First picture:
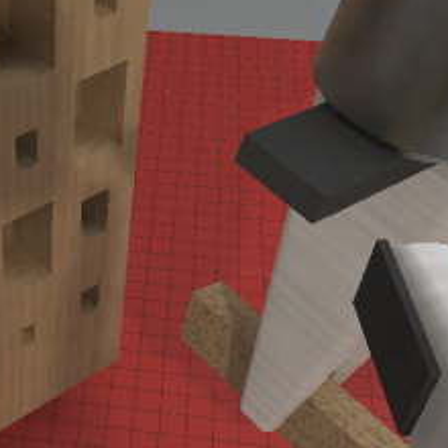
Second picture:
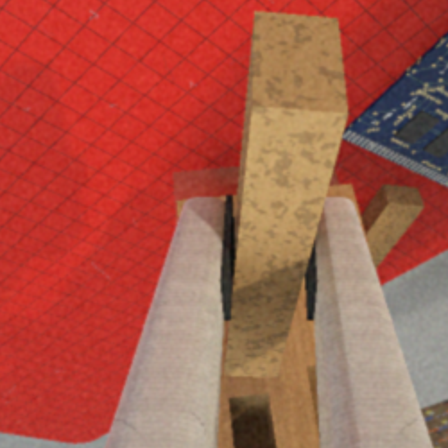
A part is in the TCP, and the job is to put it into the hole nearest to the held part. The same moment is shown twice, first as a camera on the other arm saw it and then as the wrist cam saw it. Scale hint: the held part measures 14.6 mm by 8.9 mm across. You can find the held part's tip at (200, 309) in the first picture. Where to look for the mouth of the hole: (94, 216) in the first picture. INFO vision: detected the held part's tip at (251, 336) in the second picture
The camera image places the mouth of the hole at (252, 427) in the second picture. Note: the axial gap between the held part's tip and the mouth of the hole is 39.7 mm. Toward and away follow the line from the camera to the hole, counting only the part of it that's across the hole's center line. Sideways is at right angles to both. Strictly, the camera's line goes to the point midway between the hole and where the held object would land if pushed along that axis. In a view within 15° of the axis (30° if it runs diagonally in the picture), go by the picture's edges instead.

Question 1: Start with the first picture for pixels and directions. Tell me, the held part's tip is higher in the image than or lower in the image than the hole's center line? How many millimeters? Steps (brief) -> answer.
Tip at (200, 309), hole at (94, 216)
Gap along the axis ≈ 39.7 mm
Pushed straight in, it lands at (93, 223)
Its miss has a component of 5.9 px down in the image
Scale that way ≈ 3.81 px/mm
Offset = 5.9 / 3.81 = 1.5 mm
Final answer: Lower, 1.5 mm
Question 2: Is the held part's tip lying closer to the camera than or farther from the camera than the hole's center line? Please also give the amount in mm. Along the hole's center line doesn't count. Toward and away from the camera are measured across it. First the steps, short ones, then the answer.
The first picture: tip at (200, 309), hole at (94, 216)
The second picture: tip at (251, 336), hole at (252, 427)
Let g be the gap along the axis, d the offset away from the first picture's camera, and s the offset downward in the first picture
s ≈ 1.5 mm
In the first picture it looks 33.8 mm out along the axis: 0.83 g + 0.56 d = 33.8
In the second picture it looks -0.1 mm across the axis (right is positive): -0.7 d + 0.72 s = -0.1
Solving: g = 39.6 mm, d = 1.7 mm
Final answer: Farther, 1.7 mm
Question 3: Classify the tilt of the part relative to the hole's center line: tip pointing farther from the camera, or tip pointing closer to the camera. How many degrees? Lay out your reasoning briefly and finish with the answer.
Tip at (200, 309)
30 mm back along its center line: (288, 390)
If it were straight, that would be at (296, 386)
The difference has a component of 2.6 px closer to the camera
At about 1.59 px/mm, that's 2.6 / 1.59 = 1.6 mm
Its tail end leans asin(1.6 / 30) = 3° that way, so its tip points farther from the camera
Final answer: Farther, 3 degrees
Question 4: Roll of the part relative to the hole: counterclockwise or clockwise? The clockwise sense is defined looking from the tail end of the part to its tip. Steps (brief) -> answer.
Across its tip, its midline runs from (186, 314) to (214, 303)
Matched to the hole, that would run from (185, 316) to (214, 301)
So it's rolled about 8° clockwise
Final answer: Clockwise
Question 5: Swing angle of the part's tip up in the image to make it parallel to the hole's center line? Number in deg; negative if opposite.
-4
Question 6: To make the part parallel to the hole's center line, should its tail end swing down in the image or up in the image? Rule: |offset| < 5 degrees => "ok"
ok
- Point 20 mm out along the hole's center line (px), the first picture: (146, 257)
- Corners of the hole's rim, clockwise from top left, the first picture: (81, 201), (109, 187), (106, 230), (80, 244)
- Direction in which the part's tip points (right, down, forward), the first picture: [-0.52, -0.58, 0.63]
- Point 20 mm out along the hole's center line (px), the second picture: (252, 393)
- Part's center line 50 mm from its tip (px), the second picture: (286, 131)
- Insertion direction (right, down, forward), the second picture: [-0.02, 0.60, 0.80]
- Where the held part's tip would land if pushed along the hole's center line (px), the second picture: (252, 417)
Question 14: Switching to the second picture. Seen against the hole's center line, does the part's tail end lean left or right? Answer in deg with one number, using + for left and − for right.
-5
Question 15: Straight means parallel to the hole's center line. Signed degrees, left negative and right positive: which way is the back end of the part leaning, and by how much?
+5°
